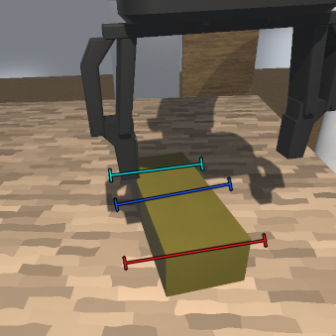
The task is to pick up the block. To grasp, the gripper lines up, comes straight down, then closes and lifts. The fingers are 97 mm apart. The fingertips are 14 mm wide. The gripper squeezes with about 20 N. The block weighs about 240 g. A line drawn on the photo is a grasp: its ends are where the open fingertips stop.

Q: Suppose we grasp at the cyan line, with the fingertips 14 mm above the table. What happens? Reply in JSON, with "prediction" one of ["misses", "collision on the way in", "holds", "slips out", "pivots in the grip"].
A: {"prediction": "misses"}
